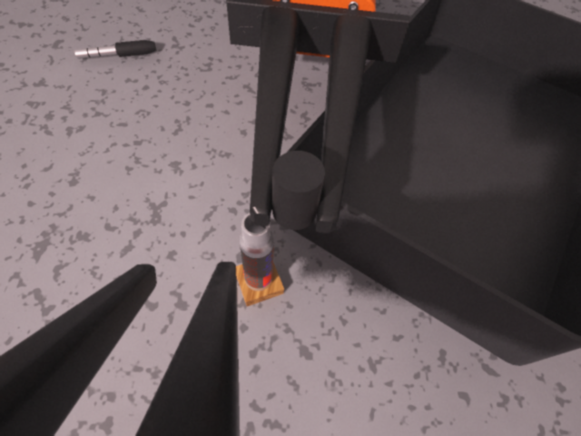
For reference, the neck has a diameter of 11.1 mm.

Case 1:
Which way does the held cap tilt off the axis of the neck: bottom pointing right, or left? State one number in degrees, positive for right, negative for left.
0

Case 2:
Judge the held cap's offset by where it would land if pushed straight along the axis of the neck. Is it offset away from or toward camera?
Away

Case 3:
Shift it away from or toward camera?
Toward

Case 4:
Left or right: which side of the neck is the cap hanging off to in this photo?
right
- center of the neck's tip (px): [255, 223]
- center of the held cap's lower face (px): [294, 210]
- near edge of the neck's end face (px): [254, 235]
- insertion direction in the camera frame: [-0.05, 0.51, 0.86]
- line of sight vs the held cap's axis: 32°
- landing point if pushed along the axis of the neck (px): [293, 216]
